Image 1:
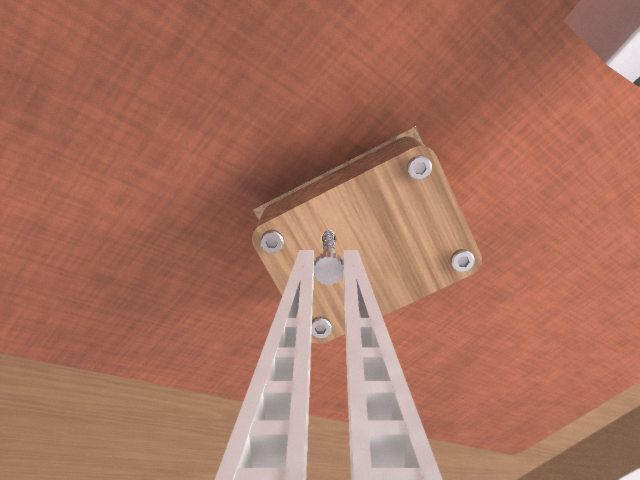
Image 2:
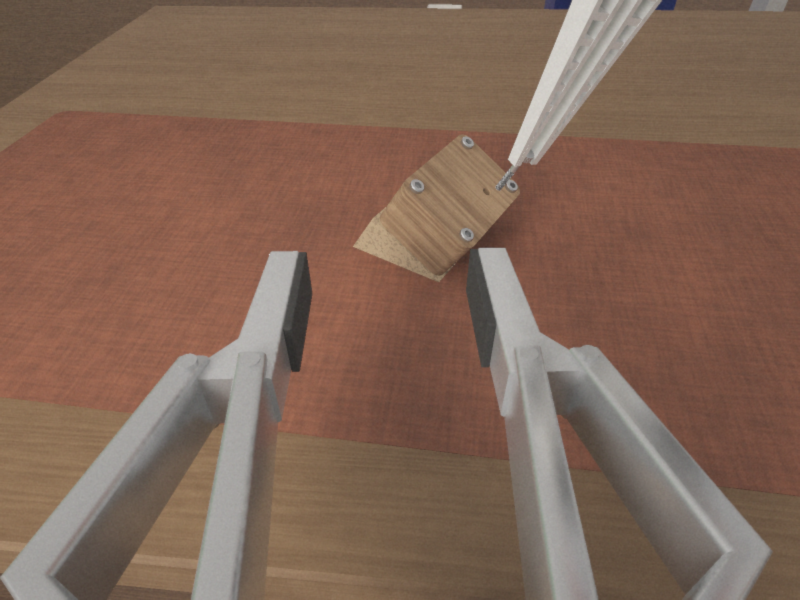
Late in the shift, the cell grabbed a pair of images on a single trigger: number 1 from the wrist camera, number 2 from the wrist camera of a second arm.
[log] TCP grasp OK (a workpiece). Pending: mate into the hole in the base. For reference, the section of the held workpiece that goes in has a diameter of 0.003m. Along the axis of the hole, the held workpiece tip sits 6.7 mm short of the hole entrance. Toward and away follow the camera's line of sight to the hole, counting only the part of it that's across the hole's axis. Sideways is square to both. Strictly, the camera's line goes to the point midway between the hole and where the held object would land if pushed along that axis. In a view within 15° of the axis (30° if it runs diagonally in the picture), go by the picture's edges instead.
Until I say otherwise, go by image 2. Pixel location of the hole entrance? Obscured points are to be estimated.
(486, 191)

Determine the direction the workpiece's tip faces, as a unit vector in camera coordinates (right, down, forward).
[-0.39, 0.49, 0.78]

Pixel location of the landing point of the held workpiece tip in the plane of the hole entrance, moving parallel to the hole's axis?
(489, 196)

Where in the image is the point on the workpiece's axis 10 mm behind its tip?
(510, 173)

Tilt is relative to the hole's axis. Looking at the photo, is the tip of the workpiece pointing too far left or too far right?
It's pointing too far right.

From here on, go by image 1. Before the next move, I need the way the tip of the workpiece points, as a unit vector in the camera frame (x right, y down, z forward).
[0.00, -0.39, 0.92]

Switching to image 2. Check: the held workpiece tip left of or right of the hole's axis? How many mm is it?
right, 2.7 mm

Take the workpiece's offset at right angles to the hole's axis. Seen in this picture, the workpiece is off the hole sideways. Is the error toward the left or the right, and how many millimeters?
Toward the right, 2.7 mm

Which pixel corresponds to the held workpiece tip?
(498, 188)

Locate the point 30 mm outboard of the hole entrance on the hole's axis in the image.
(527, 149)

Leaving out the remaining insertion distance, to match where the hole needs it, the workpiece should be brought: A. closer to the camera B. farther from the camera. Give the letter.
B

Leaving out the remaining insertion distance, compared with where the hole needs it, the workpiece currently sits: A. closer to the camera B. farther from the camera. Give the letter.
A

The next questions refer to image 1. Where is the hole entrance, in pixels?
(328, 239)

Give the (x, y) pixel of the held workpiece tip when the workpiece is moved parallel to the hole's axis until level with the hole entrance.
(328, 228)

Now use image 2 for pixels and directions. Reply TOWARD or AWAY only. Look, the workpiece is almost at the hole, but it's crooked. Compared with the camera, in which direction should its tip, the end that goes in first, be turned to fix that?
AWAY

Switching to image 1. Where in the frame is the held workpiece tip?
(328, 234)

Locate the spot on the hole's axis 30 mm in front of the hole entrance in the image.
(329, 275)

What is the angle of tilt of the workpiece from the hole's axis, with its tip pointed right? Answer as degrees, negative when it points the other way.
0
